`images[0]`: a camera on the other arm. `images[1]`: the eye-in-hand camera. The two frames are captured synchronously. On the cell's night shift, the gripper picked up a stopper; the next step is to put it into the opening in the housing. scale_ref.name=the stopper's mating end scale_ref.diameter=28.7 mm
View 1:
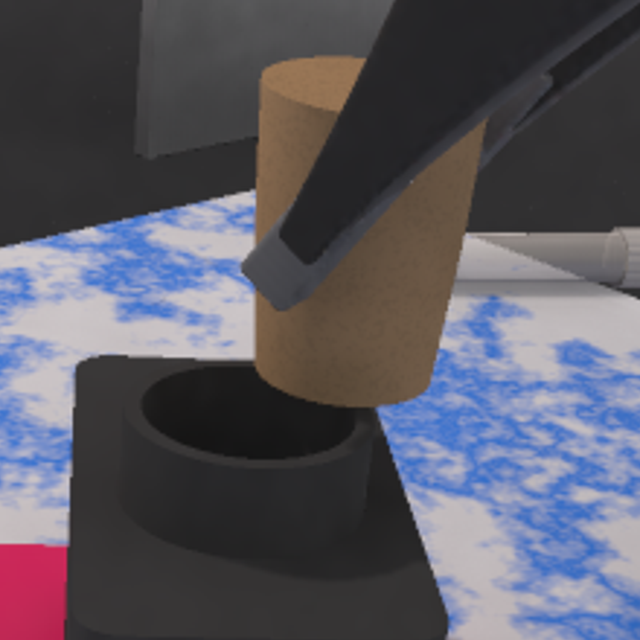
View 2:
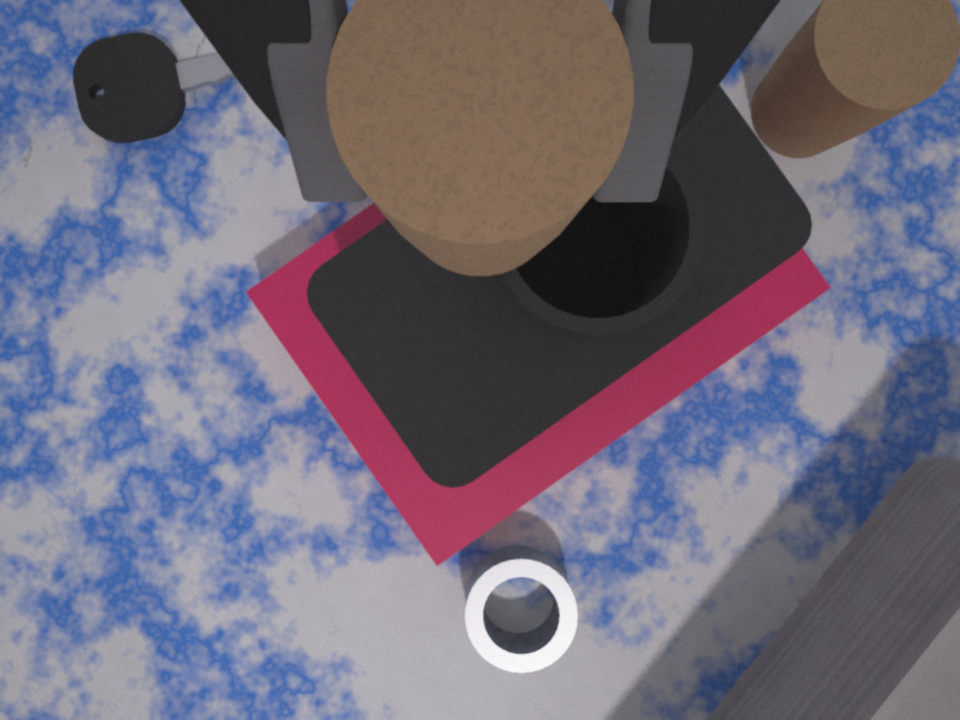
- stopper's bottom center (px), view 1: [342, 369]
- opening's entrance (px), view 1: [249, 410]
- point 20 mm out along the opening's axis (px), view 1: [261, 271]
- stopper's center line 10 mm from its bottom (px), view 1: [350, 303]
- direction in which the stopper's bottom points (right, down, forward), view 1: [-0.09, 0.90, 0.43]
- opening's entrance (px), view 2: [597, 226]
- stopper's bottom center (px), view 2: [480, 196]
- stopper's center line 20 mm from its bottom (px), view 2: [480, 156]
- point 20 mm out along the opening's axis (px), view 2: [623, 193]
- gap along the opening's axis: 1.0 mm
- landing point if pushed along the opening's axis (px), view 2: [480, 198]
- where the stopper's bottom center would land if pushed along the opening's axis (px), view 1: [342, 375]
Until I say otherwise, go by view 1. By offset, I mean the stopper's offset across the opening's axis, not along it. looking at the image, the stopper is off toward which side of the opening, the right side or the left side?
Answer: the right side
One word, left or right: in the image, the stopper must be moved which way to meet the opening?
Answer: left
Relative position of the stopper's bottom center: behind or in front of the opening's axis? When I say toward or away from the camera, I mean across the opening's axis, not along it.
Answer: behind
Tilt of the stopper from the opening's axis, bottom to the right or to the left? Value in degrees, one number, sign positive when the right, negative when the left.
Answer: 0
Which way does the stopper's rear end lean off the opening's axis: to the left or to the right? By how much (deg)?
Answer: 0°
